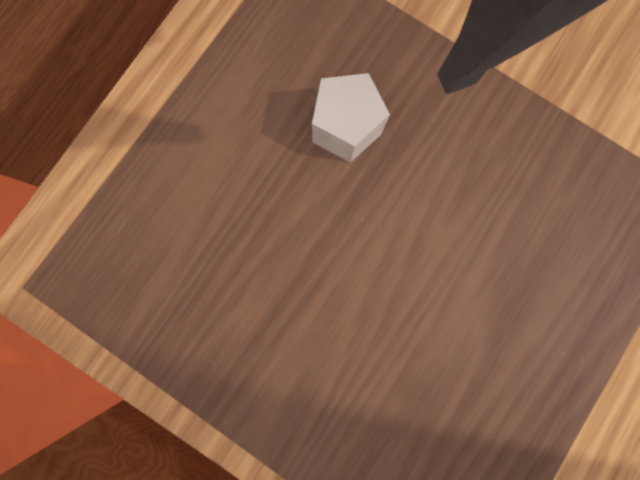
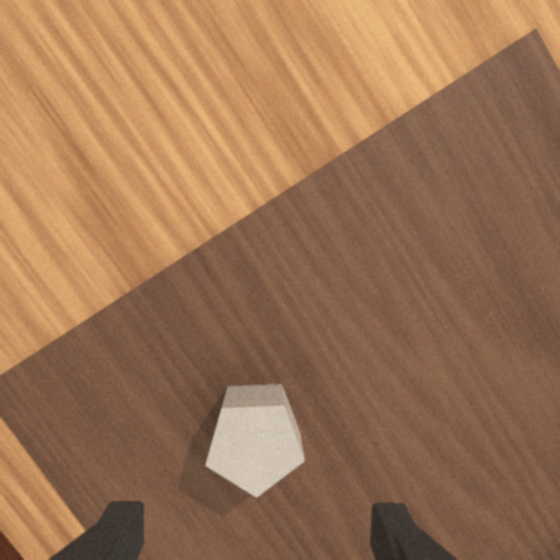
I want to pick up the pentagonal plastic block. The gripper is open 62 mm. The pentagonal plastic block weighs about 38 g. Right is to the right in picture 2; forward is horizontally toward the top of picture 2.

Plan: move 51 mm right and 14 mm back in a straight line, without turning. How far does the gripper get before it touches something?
All the way
